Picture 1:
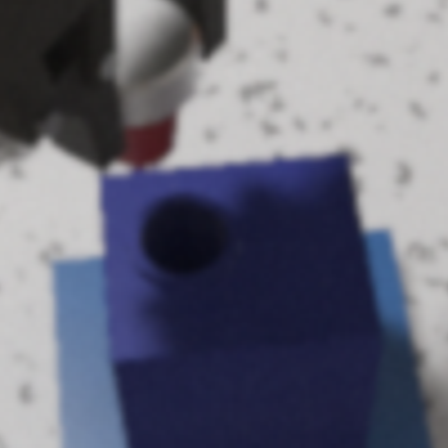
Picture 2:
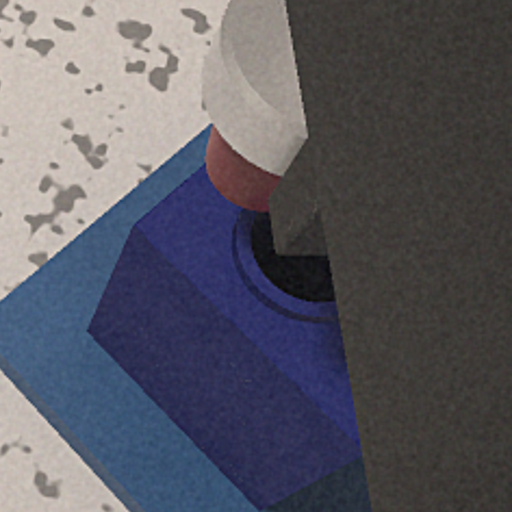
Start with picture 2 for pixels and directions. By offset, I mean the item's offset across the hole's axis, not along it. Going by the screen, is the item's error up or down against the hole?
The error is up on the screen.
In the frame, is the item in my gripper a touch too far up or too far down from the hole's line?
up
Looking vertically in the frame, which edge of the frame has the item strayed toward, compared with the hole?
The top edge
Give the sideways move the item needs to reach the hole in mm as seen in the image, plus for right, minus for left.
+12.5 mm
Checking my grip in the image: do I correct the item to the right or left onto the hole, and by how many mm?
Right, 12.5 mm
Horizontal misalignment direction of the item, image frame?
left
